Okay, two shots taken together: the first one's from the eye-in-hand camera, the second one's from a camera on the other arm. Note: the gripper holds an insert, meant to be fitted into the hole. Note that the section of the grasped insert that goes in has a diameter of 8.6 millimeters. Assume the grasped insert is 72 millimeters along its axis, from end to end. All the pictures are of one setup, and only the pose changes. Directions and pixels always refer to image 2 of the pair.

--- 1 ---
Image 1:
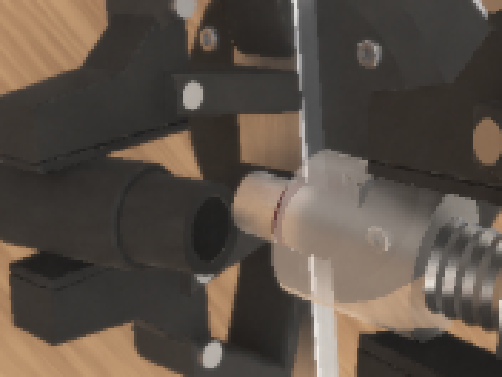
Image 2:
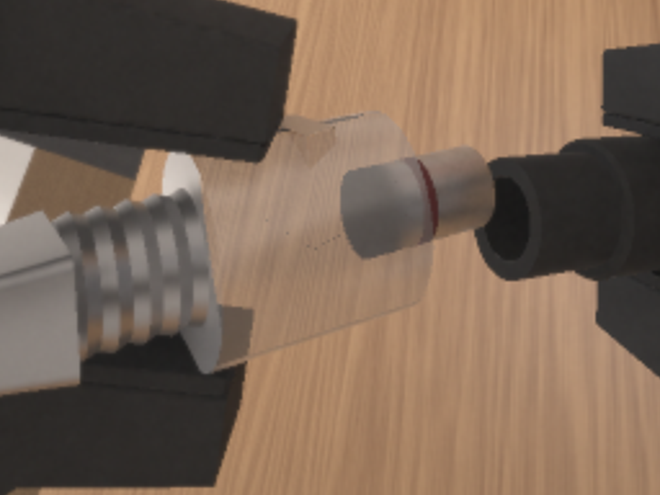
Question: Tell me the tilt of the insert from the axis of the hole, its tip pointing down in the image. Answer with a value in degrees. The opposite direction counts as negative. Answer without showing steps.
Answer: -7.2

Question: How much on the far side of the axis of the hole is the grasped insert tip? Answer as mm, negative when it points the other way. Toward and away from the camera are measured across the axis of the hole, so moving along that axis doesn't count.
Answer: -2.9

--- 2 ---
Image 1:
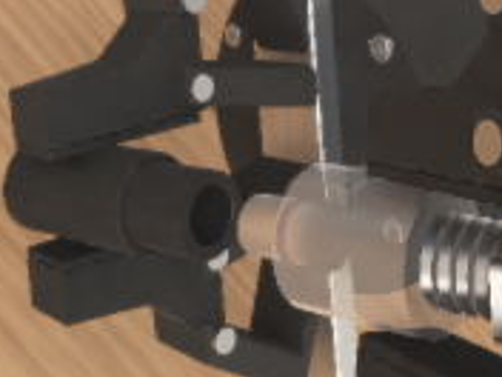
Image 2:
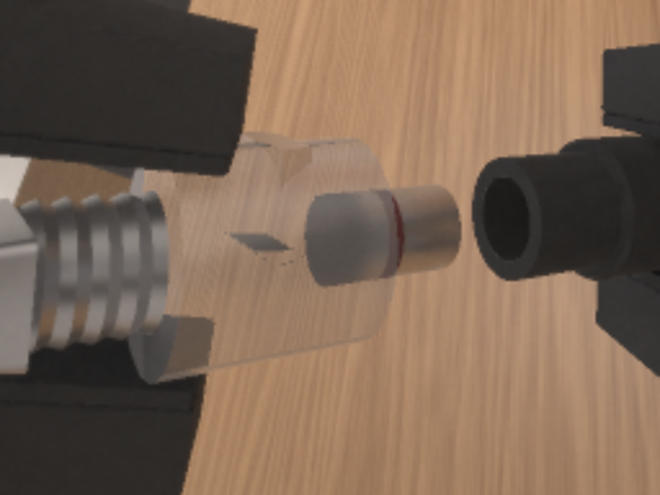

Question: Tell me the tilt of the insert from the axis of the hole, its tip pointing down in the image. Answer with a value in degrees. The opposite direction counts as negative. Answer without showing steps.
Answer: 0.0

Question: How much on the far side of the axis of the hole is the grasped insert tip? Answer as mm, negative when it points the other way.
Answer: 0.0

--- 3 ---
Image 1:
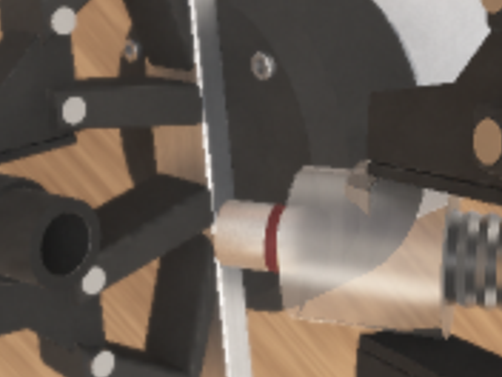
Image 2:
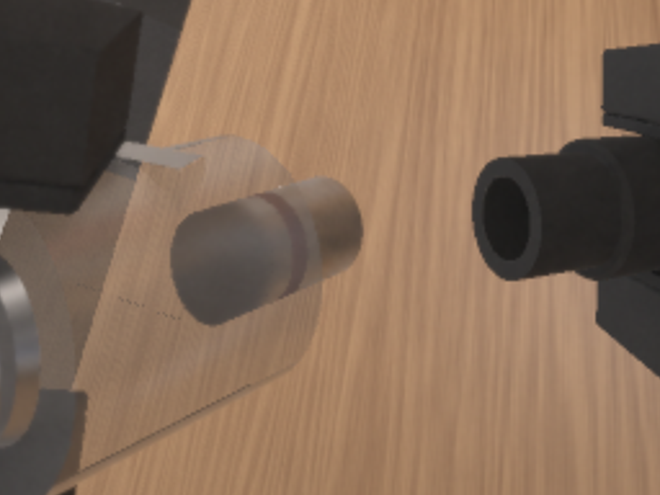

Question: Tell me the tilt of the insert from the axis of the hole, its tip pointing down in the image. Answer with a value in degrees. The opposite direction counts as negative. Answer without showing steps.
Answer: -9.7

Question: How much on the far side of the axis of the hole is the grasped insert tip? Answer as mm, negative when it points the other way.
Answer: -7.7
